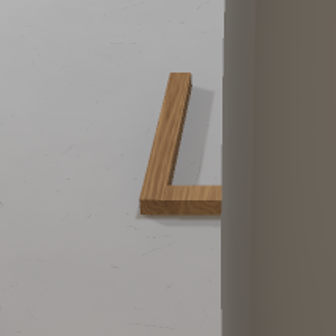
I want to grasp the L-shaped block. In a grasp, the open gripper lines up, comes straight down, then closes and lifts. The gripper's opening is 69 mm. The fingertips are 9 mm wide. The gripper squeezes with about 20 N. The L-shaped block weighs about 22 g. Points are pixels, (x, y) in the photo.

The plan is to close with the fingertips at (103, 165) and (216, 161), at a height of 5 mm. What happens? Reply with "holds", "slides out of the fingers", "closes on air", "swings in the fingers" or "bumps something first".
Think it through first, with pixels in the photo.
Way in: clear.
The fingers overlap it by 6 mm from their tips.
Width at the pads: 14 mm
Once gripped, the pads press on it head-on.
Weight: about 22 g
Center of mass: (194, 160), 19 mm horizontally from the middle of where it's gripped
The pads can hold that.
Answer: holds
